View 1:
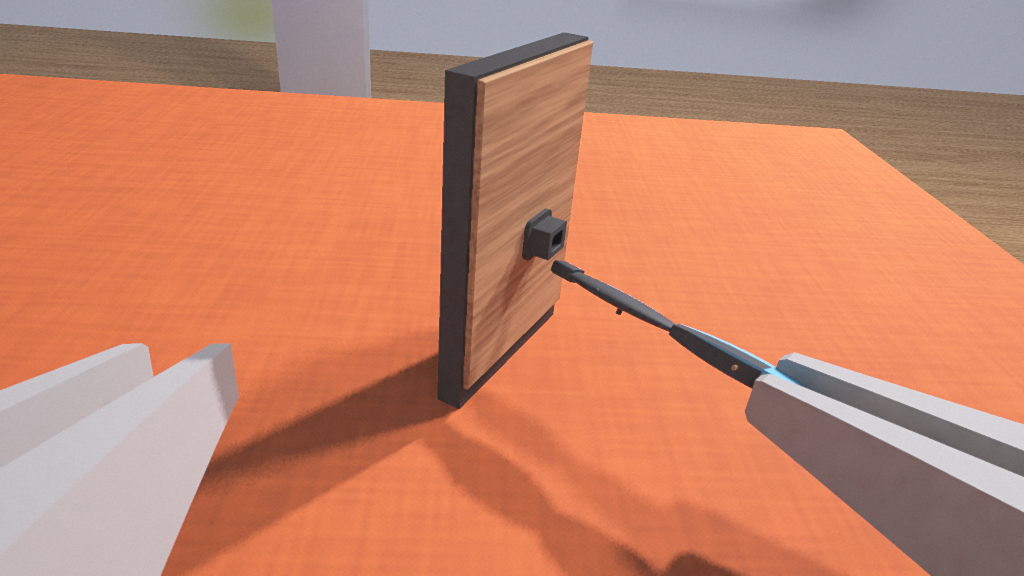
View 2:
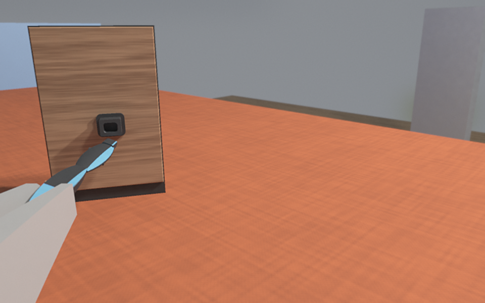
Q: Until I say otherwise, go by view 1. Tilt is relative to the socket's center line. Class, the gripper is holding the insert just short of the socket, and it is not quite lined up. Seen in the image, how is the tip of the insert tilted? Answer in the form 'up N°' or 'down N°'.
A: up 8°
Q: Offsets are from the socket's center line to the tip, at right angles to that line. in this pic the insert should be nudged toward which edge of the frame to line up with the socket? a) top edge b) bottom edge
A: a
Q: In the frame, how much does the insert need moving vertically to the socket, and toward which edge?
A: 8 mm, toward the top edge
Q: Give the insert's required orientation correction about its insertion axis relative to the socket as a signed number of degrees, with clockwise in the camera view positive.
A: -22°
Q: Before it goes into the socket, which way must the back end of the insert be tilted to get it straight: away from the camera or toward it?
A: The back end must be tilted 13° away from the camera.
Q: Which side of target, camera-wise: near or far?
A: Far.
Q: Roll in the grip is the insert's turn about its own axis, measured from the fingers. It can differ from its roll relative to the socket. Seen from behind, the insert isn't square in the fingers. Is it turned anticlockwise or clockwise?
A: clockwise
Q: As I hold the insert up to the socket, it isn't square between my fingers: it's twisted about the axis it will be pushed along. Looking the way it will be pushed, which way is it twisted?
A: Clockwise
